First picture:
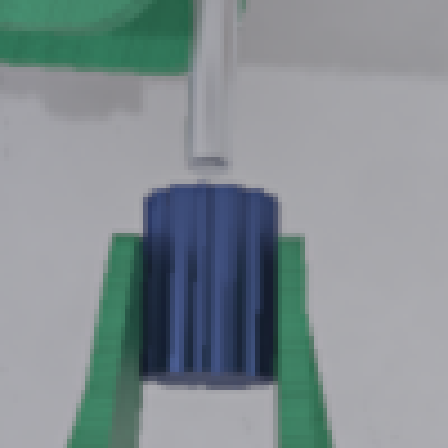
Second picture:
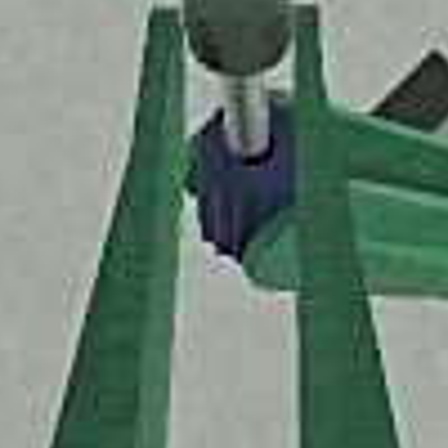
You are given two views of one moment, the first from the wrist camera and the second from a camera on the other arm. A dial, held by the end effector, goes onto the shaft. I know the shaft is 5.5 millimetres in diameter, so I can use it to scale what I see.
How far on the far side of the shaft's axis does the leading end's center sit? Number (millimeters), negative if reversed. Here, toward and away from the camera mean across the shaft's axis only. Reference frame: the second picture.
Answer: 1.2
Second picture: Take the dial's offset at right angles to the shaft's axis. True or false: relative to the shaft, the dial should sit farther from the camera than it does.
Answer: False
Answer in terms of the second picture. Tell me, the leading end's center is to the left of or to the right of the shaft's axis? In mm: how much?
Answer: Right, 0.8 mm
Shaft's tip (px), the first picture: [208, 169]
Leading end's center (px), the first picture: [212, 200]
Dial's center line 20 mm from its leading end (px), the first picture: [208, 378]
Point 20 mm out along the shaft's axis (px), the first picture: [200, 342]
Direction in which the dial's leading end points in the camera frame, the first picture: [0.01, -0.96, 0.27]
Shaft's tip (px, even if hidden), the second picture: [247, 139]
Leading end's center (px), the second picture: [254, 146]
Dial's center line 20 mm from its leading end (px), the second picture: [249, 216]
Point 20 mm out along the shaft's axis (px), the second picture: [253, 208]
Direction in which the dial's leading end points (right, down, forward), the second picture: [0.07, -0.63, -0.78]
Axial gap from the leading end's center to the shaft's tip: 4.1 mm
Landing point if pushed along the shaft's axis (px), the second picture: [253, 131]
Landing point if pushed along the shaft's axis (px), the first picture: [213, 166]
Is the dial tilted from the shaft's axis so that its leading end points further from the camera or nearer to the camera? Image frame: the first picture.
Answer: Nearer
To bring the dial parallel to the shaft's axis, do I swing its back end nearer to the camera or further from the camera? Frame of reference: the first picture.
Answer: Nearer
